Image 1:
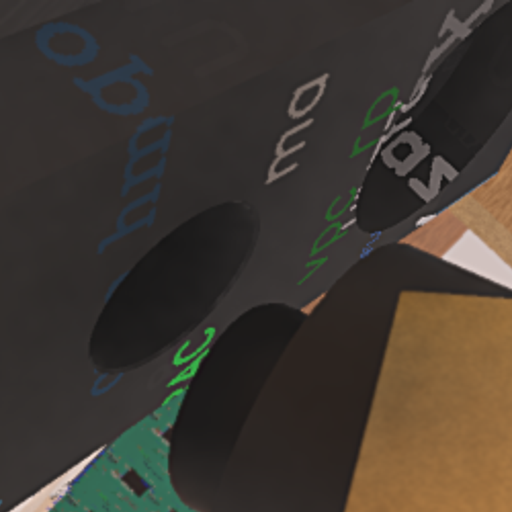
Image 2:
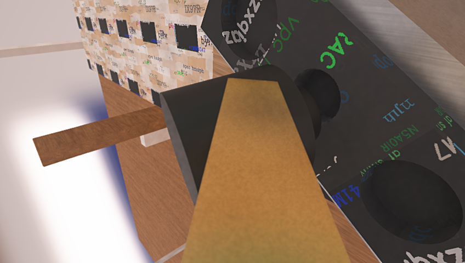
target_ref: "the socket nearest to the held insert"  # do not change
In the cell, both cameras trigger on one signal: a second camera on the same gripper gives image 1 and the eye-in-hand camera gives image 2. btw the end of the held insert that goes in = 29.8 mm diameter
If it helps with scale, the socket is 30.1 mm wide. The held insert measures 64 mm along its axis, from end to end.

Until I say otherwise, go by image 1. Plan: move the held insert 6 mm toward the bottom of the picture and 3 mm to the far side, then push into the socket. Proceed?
Not yet. That move goes the wrong way. Tilt the held insert's tail end 17° toward the bottom of the picture and 9° to the far side, pivoting on its leading end. Shift the held insert 6 mm toward the top of the picture and 3 mm to the far side. Then guide it straight in.

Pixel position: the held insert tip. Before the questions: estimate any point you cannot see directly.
[232, 403]

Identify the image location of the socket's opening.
[178, 290]

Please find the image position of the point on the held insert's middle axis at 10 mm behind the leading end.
[297, 434]

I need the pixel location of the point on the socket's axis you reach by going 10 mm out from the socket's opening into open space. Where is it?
[229, 340]

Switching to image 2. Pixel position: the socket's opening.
[314, 97]

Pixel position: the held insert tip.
[302, 113]

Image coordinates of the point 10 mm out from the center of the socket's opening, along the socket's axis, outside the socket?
[302, 101]

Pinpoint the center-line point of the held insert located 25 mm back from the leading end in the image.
[258, 128]

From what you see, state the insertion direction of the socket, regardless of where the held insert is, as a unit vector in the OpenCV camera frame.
[0.76, -0.30, 0.57]

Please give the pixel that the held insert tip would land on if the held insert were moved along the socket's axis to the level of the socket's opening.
[322, 105]

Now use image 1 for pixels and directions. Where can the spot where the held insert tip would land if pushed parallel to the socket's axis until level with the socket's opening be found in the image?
[142, 314]

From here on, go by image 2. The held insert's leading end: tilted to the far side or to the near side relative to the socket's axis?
Near side
